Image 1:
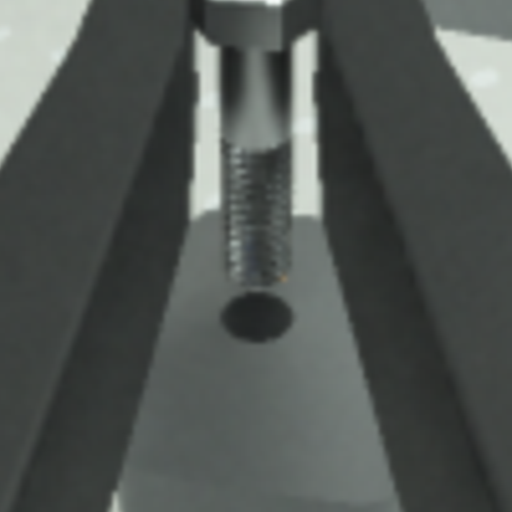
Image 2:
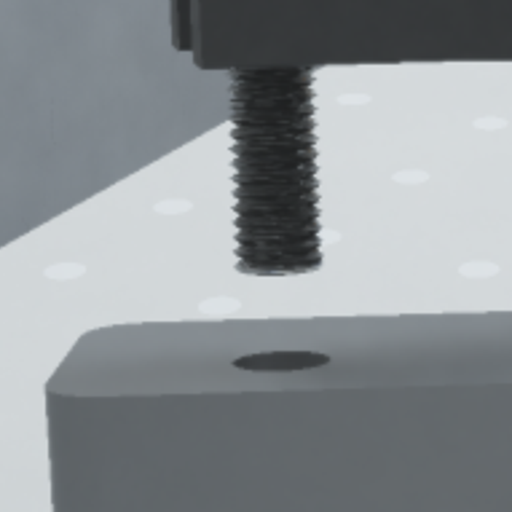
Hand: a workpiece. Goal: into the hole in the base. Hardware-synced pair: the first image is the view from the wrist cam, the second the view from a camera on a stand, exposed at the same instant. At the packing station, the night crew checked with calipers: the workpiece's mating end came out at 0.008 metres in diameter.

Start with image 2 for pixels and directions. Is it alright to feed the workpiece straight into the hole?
Yes. It's lined up and straight, so push it straight in.
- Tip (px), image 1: (257, 267)
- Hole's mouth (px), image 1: (257, 316)
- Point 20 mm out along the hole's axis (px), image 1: (257, 188)
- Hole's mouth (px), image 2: (281, 361)
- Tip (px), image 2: (279, 268)
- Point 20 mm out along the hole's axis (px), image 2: (271, 133)
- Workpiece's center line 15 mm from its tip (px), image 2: (272, 96)
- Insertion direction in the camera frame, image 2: [0.02, 0.98, 0.18]
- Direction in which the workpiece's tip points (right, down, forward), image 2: [0.02, 0.98, 0.18]
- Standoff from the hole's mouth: 8.2 mm
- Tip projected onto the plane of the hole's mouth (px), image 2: (283, 360)
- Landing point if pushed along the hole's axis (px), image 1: (257, 317)
